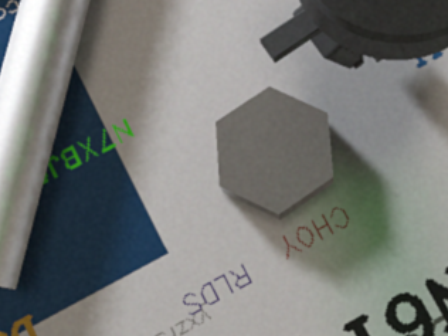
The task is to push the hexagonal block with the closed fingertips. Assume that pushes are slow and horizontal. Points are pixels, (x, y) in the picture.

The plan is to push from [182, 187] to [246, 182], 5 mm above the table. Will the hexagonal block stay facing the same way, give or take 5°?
No.
